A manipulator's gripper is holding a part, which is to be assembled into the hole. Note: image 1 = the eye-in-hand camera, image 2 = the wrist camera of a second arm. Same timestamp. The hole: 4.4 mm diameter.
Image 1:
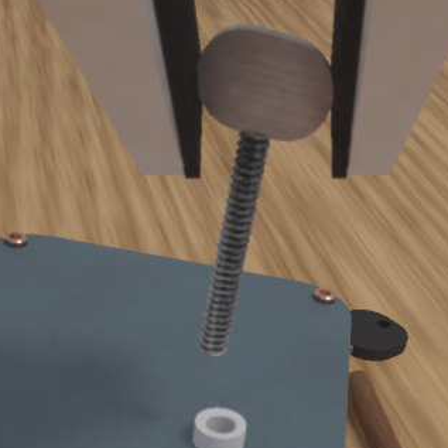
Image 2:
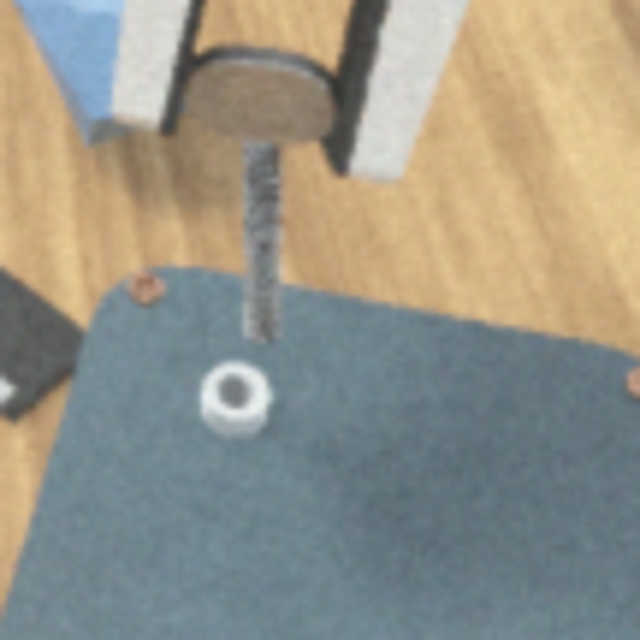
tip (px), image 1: (211, 349)
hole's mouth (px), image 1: (220, 423)
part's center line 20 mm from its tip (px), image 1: (239, 214)
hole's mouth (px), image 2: (236, 391)
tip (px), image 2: (264, 333)
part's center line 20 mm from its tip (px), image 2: (262, 207)
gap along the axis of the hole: 12 mm
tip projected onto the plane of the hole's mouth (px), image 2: (258, 399)
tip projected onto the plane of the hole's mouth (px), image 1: (203, 417)
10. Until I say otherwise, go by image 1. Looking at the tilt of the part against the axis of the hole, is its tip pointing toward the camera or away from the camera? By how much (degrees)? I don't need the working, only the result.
0°
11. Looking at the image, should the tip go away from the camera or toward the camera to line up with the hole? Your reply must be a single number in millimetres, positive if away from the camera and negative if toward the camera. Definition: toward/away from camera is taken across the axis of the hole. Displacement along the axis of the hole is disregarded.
-1
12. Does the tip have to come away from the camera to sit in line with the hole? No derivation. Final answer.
no
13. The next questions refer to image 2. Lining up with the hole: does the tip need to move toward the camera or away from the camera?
away
